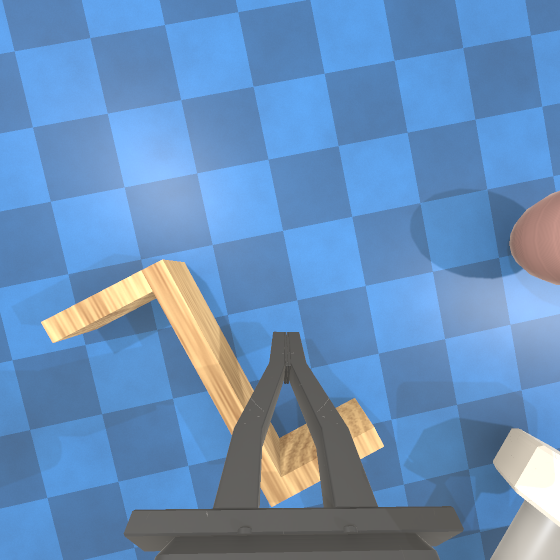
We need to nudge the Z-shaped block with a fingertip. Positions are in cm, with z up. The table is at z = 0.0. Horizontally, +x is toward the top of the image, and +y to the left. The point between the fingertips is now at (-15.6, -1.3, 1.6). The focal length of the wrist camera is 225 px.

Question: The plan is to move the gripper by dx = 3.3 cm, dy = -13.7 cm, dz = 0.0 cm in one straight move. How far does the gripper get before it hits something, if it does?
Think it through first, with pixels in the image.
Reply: Path of the gripper's tip: (285, 341) to (479, 293)
Height above the table: 1.6 cm to 1.6 cm
Nothing is in the way.
Answer: All the way
